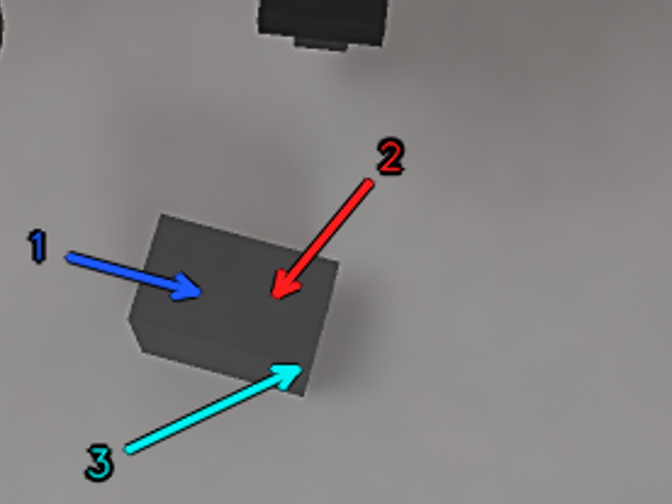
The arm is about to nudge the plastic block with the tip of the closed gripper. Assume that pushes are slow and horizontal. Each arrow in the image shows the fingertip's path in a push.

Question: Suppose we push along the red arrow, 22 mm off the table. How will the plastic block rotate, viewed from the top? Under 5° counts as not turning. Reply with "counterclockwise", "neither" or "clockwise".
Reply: clockwise
